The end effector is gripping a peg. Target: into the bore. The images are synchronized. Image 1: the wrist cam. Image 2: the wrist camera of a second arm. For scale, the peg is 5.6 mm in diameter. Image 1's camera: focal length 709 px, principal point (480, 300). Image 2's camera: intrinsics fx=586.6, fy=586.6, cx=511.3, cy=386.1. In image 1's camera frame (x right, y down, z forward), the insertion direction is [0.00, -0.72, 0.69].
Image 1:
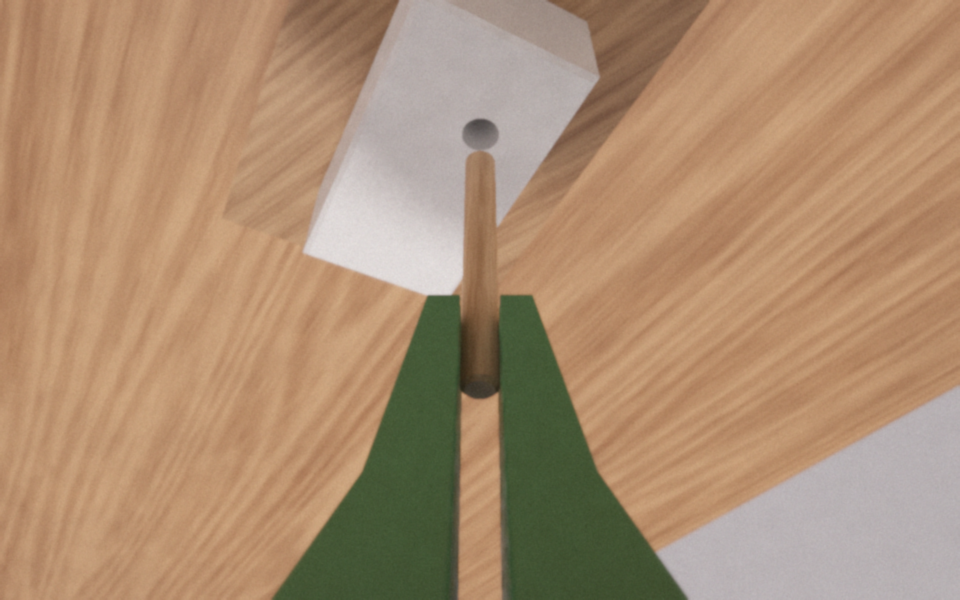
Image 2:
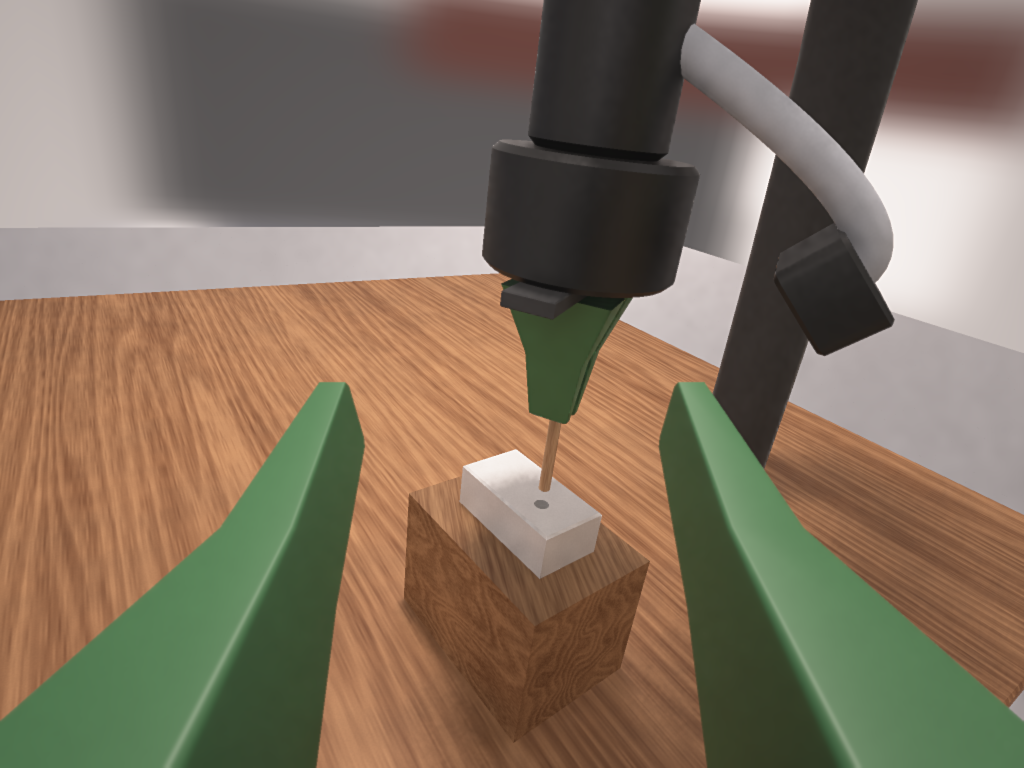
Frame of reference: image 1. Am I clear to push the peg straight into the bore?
Yes. It's lined up and straight, so push it straight in.
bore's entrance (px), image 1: (480, 134)
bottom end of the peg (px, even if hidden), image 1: (480, 161)
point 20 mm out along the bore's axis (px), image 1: (480, 198)
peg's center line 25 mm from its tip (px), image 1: (480, 252)
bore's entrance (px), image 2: (541, 504)
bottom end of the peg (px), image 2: (544, 489)
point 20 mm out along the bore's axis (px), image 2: (547, 469)
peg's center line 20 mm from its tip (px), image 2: (550, 453)
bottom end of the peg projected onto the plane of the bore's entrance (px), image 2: (541, 504)
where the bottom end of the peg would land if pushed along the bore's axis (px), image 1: (480, 134)
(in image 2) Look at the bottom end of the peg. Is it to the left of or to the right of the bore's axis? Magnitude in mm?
0.0 mm
